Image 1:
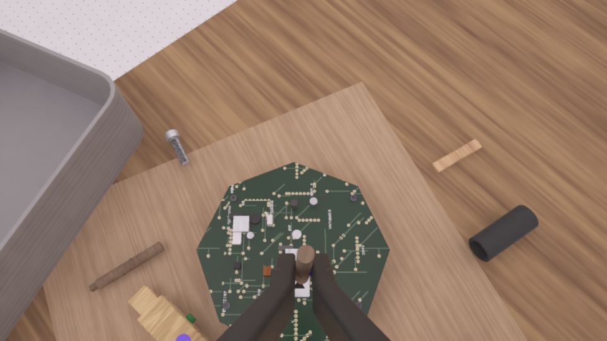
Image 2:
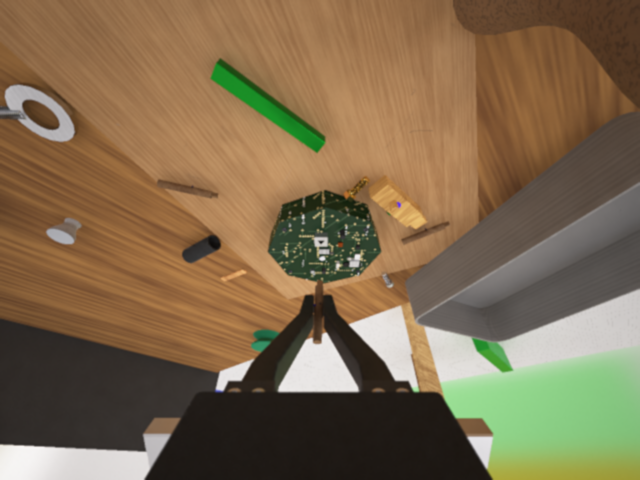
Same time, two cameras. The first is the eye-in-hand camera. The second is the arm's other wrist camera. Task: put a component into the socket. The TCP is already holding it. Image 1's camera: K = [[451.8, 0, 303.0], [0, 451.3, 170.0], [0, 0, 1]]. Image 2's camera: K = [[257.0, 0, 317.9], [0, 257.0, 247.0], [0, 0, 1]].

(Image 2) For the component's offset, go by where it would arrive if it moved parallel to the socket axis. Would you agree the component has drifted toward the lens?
Yes

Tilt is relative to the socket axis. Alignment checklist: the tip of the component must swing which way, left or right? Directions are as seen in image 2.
left

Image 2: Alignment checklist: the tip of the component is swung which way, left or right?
right

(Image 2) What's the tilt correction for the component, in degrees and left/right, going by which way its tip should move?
2° left

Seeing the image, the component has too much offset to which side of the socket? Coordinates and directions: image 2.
The left

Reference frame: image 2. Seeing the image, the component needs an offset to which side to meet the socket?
The right

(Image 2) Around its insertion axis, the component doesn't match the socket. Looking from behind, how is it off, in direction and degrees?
Clockwise by 20°

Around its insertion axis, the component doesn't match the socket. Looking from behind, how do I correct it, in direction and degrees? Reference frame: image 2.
Counter-clockwise by 20°
